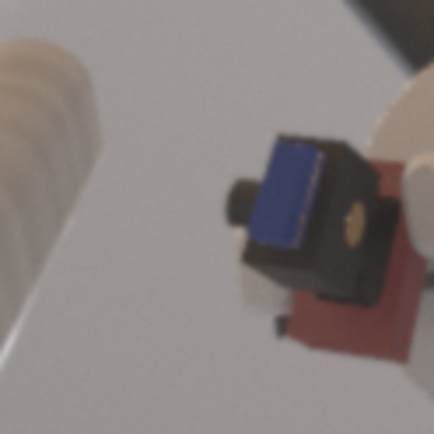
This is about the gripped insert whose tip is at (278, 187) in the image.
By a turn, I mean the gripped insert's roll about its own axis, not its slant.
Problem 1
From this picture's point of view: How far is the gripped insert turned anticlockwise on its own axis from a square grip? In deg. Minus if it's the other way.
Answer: -20
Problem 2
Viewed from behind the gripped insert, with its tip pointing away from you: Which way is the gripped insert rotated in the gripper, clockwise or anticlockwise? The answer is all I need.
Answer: Anticlockwise
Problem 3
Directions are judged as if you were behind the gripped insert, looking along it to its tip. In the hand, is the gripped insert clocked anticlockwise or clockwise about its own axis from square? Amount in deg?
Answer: 20 degrees anticlockwise
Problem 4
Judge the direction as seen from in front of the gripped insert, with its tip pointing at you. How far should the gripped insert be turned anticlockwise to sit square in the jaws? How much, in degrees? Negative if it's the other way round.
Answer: 20
